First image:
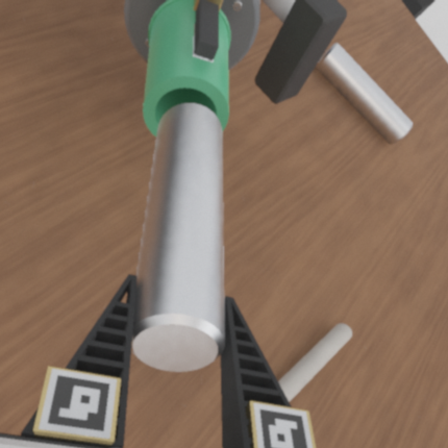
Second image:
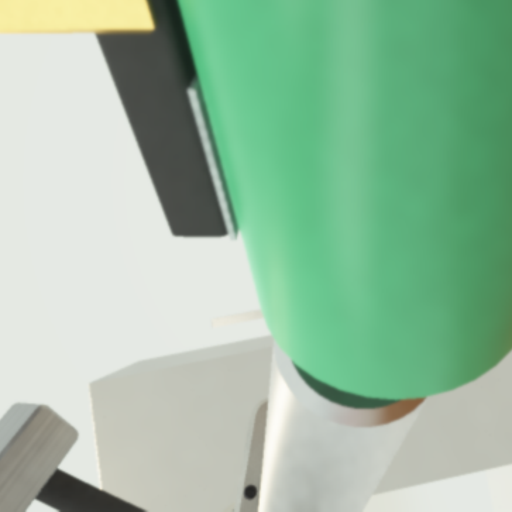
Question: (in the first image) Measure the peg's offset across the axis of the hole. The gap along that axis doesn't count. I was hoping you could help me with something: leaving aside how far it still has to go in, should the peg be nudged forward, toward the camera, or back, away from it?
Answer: back
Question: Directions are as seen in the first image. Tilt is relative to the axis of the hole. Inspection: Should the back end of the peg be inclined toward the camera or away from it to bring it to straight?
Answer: The back end should be inclined 11.6° away from the camera.
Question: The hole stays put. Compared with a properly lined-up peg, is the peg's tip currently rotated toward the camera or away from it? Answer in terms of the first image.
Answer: The tip is rotated 11.6° away from the camera.
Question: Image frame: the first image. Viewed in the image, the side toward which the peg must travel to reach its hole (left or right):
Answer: Left
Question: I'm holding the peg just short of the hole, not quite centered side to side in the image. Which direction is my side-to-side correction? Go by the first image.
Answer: Leftward.
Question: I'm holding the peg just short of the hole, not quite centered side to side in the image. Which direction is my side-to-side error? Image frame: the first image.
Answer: Rightward.
